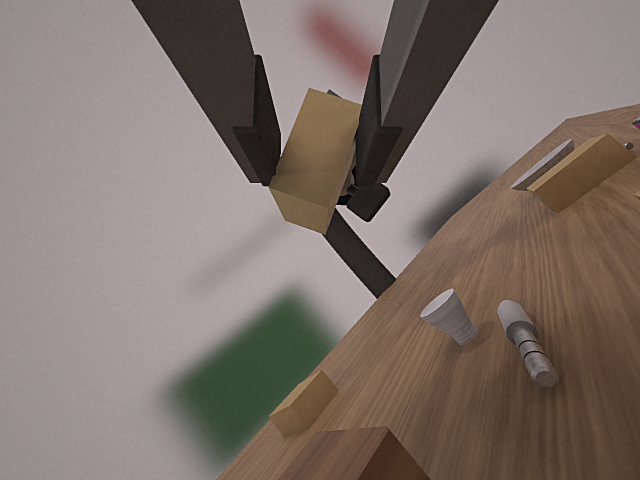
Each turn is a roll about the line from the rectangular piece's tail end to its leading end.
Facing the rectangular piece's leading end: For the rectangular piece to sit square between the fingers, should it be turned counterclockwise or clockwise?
Clockwise
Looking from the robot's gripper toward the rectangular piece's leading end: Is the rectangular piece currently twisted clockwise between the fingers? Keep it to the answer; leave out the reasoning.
Yes
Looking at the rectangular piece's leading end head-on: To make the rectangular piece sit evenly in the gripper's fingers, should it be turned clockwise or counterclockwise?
Clockwise
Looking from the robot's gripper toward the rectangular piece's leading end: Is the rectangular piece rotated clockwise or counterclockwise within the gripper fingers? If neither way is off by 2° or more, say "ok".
Clockwise
